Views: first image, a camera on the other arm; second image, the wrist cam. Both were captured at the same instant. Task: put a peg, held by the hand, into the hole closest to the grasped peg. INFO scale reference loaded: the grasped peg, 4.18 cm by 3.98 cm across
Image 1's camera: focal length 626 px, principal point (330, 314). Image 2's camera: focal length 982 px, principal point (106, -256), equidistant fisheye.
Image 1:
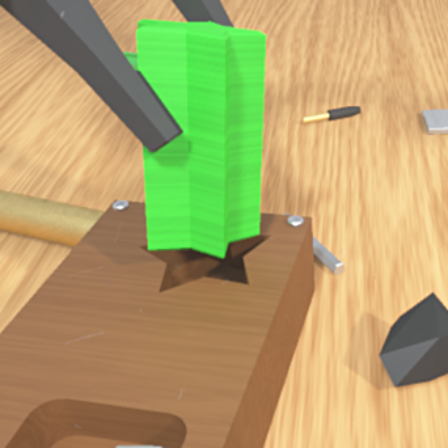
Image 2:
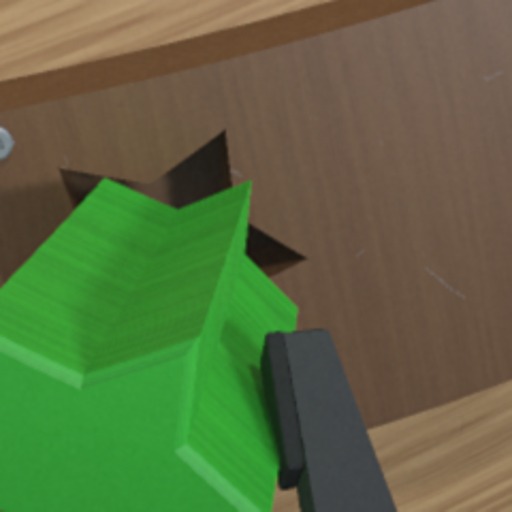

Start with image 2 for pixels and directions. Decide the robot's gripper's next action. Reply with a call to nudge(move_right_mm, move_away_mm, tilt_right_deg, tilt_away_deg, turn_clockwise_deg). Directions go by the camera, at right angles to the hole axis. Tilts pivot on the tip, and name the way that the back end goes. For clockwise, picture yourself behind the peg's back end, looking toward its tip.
nudge(-1.5, -0.7, 13, 4, -12)
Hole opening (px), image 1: (205, 253)
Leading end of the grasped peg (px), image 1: (199, 237)
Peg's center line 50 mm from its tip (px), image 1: (197, 94)
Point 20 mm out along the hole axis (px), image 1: (197, 207)
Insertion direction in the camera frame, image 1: [0.02, 0.76, 0.65]
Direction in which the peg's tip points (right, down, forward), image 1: [-0.09, 0.87, 0.48]
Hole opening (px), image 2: (167, 254)
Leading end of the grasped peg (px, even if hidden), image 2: (180, 270)
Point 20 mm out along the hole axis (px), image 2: (176, 293)
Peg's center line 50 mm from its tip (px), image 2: (121, 392)
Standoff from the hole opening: 8 mm
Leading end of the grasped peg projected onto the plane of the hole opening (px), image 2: (176, 255)
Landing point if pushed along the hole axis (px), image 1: (202, 255)
